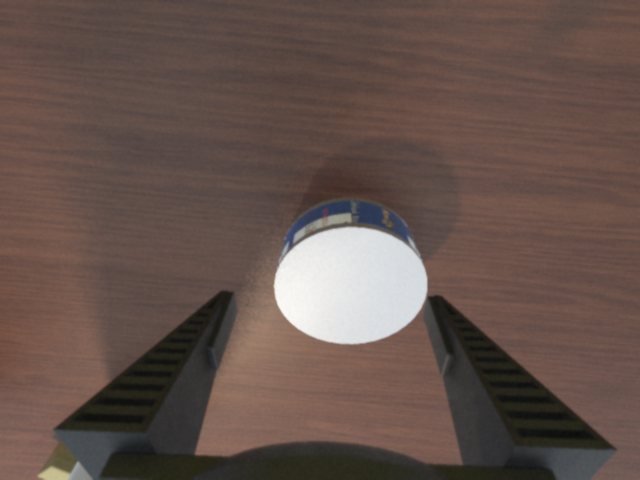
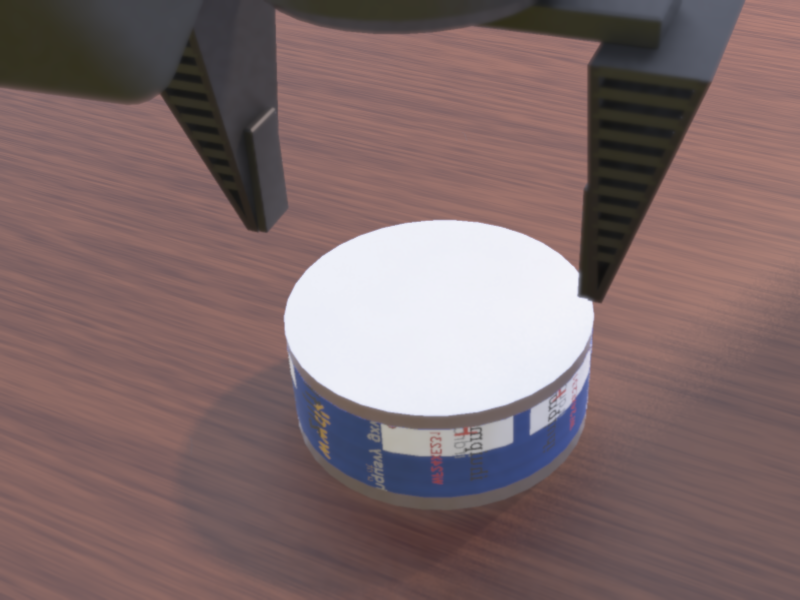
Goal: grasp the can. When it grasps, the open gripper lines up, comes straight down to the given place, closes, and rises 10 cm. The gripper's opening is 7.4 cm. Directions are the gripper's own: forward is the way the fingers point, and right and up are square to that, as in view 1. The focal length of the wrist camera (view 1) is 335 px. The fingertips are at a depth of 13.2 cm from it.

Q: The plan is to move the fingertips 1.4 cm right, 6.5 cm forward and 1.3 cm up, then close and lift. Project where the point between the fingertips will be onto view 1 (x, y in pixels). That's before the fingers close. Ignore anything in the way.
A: (357, 201)

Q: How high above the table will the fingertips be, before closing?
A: 1.5 cm

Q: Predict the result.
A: A finger catches its edge, and pushes it aside.

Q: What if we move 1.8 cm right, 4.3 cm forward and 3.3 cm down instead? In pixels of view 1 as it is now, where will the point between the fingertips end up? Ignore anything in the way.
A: (362, 294)

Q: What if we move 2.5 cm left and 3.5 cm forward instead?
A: (278, 252)

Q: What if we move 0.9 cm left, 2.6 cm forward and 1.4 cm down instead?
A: (311, 288)

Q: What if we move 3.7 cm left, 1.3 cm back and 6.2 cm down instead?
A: (247, 419)

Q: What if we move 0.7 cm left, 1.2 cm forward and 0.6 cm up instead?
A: (312, 272)

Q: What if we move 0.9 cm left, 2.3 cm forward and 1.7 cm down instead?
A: (311, 296)

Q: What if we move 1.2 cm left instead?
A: (300, 302)

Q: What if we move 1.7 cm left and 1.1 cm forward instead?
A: (289, 285)
